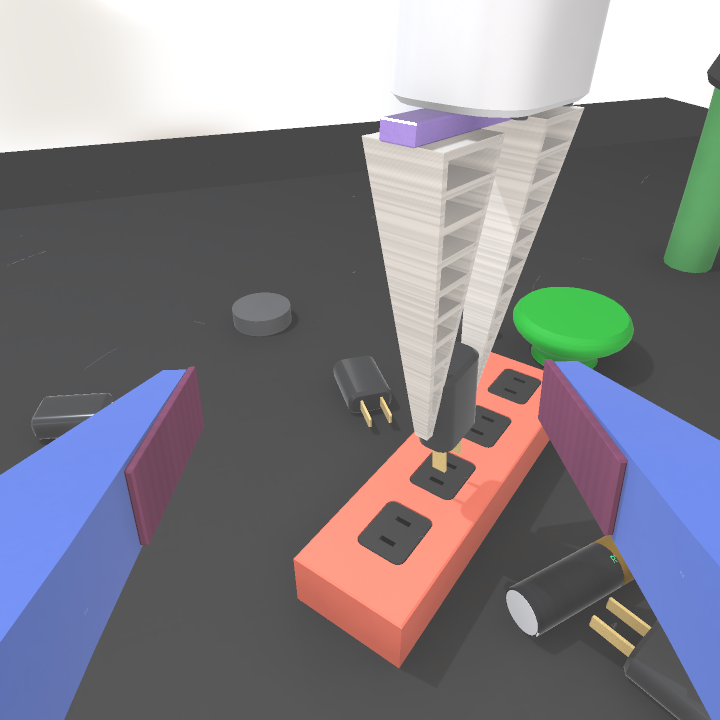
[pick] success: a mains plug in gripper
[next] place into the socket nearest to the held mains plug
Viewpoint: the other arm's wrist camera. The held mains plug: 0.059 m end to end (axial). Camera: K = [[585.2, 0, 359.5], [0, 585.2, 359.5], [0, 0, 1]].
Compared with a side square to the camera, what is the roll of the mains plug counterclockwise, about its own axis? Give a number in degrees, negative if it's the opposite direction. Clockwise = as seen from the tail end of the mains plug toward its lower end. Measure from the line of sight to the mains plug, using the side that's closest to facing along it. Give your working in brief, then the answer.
Across its lower end, its midline runs from (440, 457) to (452, 463)
Square to the camera, that would run from (439, 459) to (453, 460)
So it's rolled about 30° clockwise
Final answer: -30

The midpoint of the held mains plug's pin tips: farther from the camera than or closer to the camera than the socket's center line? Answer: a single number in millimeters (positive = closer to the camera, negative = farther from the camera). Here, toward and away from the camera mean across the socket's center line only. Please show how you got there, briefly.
Lower end at (446, 460), socket at (443, 472)
Gap along the axis ≈ 17.9 mm
Pushed straight in, it lands at (443, 487)
Its miss has a component of 14.6 px closer to the camera
Scale that way ≈ 1.53 px/mm
Offset = 14.6 / 1.53 = 9.5 mm
Final answer: 9.5

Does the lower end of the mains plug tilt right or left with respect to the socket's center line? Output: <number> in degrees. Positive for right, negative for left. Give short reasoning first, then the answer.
Lower end at (446, 460)
50 mm back along its center line: (448, 377)
If it were straight, that would be at (456, 371)
The difference has a component of 7.8 px left
At about 2.52 px/mm, that's 7.8 / 2.52 = 3.1 mm
Its tail end leans asin(3.1 / 50) = 4° that way, so its lower end points right
Final answer: 4

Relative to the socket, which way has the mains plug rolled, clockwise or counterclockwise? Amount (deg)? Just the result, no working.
Clockwise, 2°

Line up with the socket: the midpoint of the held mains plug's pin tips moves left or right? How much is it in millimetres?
Left, 1.0 mm

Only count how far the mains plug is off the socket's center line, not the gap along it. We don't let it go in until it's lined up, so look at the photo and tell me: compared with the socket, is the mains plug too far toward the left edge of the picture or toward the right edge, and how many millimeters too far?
Toward the right edge, 1.0 mm
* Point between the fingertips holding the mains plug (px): (445, 414)
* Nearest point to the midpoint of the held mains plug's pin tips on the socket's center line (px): (446, 445)
